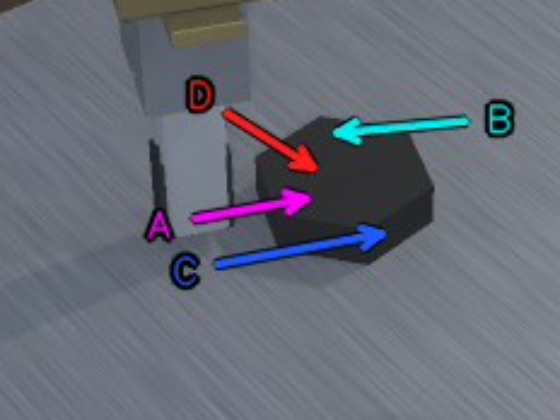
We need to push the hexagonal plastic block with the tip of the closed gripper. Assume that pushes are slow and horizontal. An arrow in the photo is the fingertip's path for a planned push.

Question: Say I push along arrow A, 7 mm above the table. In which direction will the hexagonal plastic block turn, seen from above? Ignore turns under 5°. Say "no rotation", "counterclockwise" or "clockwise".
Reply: no rotation
